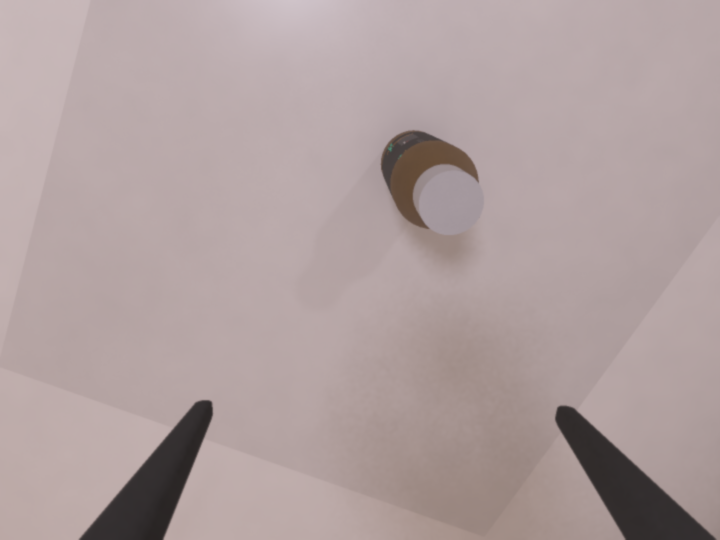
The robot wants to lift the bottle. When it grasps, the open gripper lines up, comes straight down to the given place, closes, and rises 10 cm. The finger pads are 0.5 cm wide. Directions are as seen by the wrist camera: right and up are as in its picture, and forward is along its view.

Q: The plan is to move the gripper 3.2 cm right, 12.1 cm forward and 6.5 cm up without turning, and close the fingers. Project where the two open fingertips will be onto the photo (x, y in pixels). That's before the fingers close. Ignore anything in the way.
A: (362, 193) and (519, 198)

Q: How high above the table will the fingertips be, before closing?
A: 11.0 cm

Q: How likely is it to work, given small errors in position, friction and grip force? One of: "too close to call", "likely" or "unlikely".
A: likely
